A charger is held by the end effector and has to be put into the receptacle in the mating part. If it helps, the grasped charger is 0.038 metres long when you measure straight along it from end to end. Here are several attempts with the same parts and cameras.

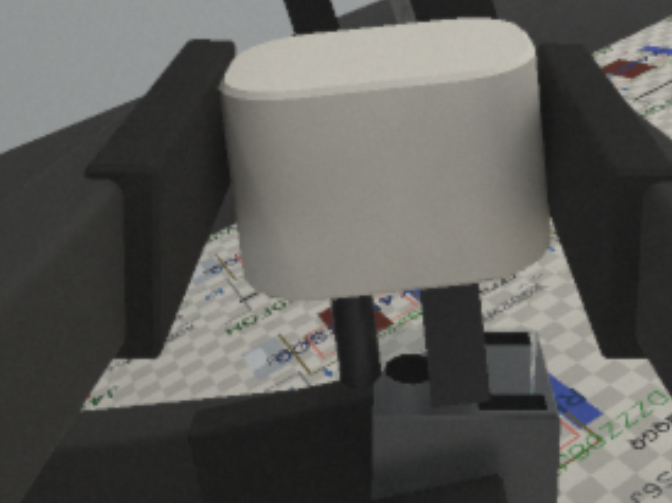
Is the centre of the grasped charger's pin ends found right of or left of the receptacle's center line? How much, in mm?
left, 5.6 mm

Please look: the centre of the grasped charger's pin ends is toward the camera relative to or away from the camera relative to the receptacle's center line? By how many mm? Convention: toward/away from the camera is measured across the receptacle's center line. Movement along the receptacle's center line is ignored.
toward, 2.9 mm

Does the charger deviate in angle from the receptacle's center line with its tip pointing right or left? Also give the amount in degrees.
right, 6.8°

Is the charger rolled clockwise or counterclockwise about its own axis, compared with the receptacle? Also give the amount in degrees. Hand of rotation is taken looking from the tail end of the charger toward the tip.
0.0°
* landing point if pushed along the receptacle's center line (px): [412, 381]

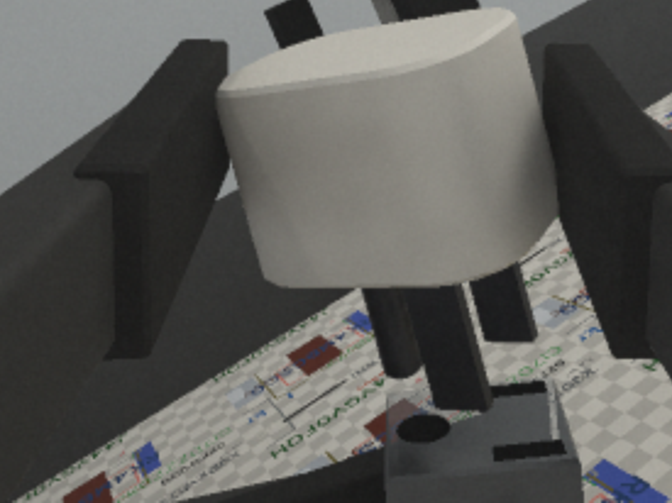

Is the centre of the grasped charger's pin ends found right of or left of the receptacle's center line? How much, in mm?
left, 2.4 mm

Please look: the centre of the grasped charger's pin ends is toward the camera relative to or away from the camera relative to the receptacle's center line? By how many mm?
0.0 mm

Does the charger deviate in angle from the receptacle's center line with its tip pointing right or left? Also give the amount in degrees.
right, 9.8°

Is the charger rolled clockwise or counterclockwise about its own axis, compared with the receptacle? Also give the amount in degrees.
clockwise, 30.4°
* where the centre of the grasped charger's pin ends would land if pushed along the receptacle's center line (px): [454, 424]
